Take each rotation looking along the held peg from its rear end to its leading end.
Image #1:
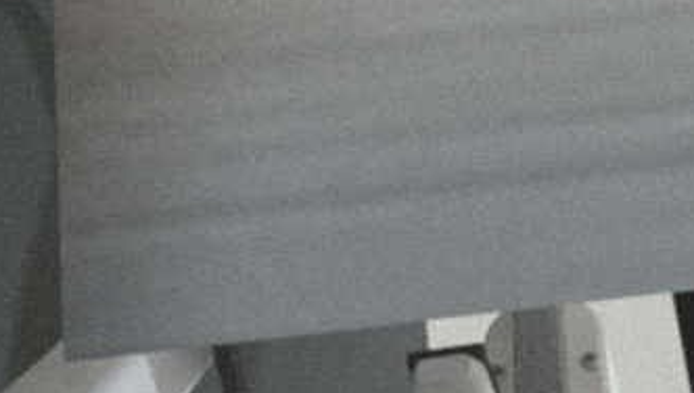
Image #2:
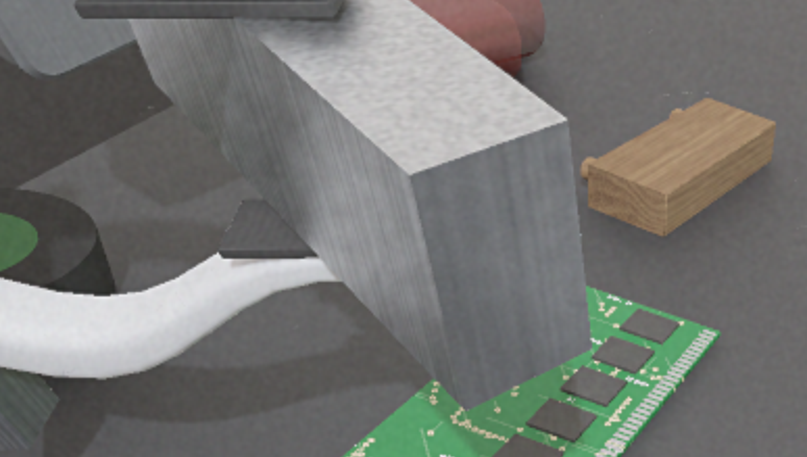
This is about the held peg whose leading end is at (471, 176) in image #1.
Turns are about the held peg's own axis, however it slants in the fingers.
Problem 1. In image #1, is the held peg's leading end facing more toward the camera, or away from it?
away
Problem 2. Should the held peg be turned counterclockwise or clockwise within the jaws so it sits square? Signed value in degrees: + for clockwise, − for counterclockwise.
6
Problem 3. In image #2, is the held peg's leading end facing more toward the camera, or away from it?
toward
